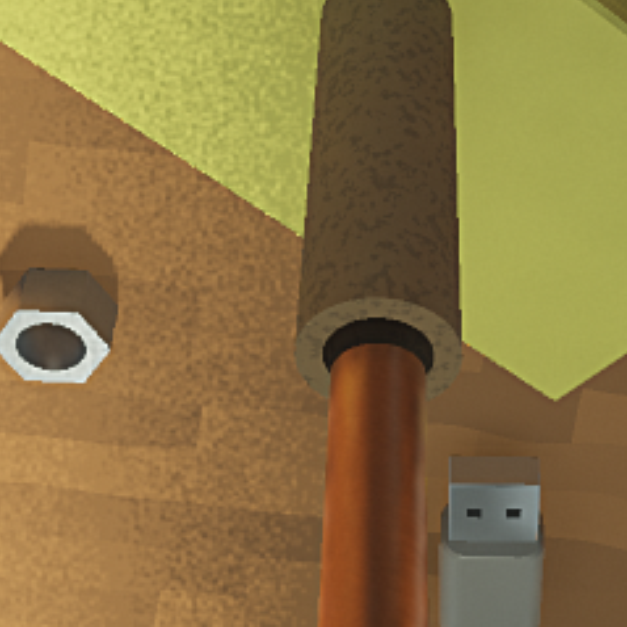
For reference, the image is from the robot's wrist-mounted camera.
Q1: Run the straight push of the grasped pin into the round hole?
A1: Yes. It's lined up and straight, so guide it straight in.
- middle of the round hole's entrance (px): (378,355)
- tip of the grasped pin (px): (378,375)
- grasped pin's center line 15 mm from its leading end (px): (374,551)
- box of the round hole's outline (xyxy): [322, 317, 434, 392]
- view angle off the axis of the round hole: 52 deg
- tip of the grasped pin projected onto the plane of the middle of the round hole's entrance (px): (378,357)
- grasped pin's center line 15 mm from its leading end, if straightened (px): (373,550)
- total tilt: 1 deg
